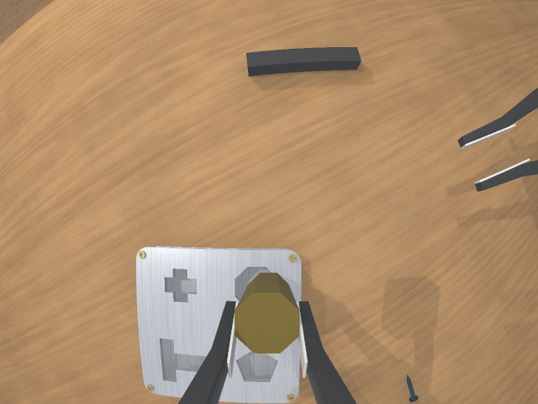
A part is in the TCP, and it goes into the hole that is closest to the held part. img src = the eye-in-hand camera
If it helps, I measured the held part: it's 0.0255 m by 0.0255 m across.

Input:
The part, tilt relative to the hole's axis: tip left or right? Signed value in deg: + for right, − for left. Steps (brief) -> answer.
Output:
Tip at [268, 292]
50 mm back along its center line: [267, 311]
If it were straight, that would be at [268, 311]
The difference has a component of 1.0 px left
At about 2.17 px/mm, that's 1.0 / 2.17 = 0.5 mm
Its back end leans asin(0.5 / 50) = 1° that way, so its tip points right
Final answer: 1
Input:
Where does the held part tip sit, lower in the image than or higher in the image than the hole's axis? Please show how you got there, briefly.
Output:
Tip at [268, 292], hole at [256, 288]
Gap along the axis ≈ 0.3 mm
Pushed straight in, it lands at [268, 292]
Its miss has a component of 4.2 px toward the bottom of the picture
Scale that way ≈ 1.54 px/mm
Offset = 4.2 / 1.54 = 2.7 mm
Final answer: Lower
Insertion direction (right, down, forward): [0.00, 0.13, 0.99]
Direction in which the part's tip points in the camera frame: [0.01, 0.13, 0.99]
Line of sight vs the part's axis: 10 deg
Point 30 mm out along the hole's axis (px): [254, 297]
